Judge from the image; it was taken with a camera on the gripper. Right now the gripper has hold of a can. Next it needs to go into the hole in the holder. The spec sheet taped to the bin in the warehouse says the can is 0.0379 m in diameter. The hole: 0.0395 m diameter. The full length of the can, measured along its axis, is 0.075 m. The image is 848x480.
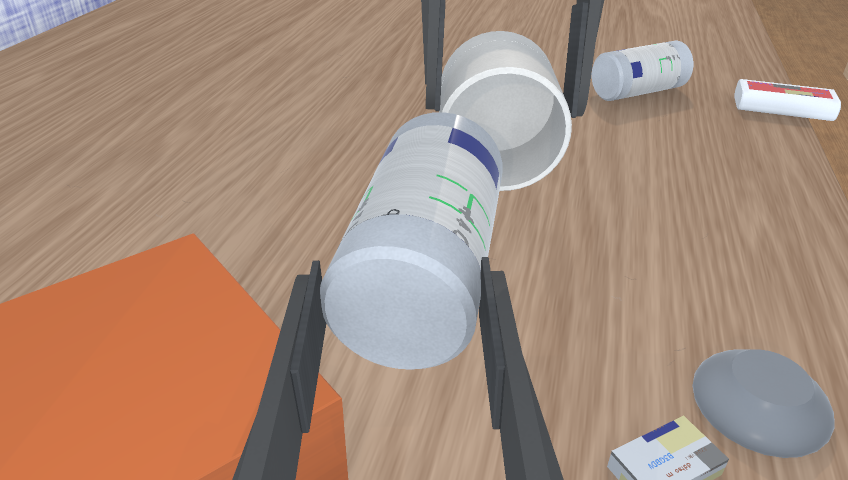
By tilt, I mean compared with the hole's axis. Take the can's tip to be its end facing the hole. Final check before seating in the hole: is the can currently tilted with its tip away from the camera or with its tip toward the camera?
It is tilted with its tip 2° toward the camera.

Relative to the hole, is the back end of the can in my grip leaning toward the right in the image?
No

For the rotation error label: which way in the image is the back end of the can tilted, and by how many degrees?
Left, 9°

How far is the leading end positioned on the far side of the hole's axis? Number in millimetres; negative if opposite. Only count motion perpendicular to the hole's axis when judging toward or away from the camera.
6

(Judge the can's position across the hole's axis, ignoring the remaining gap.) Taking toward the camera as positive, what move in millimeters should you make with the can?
6 mm

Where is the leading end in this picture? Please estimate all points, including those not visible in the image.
[444, 163]

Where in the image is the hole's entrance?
[504, 132]

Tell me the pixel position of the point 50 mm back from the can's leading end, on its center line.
[415, 254]

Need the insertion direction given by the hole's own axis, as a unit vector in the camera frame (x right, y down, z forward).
[0.04, -0.52, 0.85]

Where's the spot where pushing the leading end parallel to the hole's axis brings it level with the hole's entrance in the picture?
[444, 153]
